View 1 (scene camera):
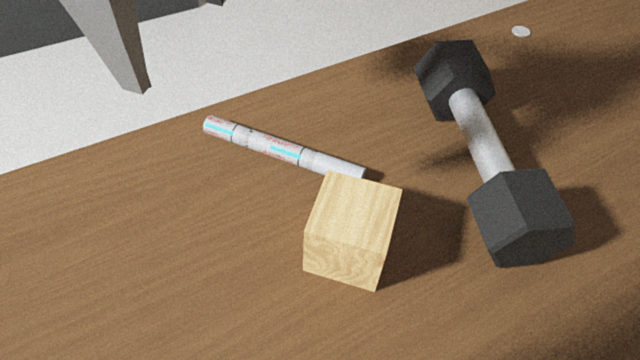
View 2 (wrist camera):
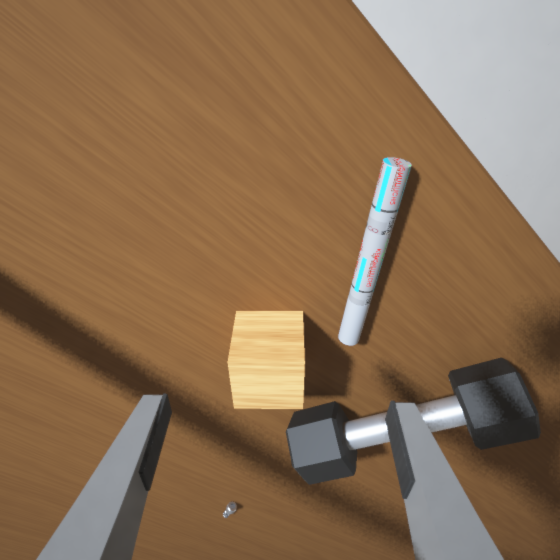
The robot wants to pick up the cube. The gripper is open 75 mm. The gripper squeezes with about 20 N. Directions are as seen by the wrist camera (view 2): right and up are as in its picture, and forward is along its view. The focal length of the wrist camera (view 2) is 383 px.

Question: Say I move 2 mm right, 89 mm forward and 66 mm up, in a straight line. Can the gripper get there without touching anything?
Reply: Yes

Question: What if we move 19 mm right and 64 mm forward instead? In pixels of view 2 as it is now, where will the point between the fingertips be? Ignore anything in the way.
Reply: (315, 365)

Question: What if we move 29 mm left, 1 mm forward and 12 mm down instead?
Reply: (195, 439)

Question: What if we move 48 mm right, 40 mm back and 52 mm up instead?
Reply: (476, 244)

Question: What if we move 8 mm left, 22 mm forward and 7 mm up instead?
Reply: (258, 370)

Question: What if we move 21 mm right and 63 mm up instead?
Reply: (340, 223)

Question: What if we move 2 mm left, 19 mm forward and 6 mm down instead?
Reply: (273, 405)

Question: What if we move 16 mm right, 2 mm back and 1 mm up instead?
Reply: (324, 405)

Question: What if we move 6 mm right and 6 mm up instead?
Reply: (297, 389)
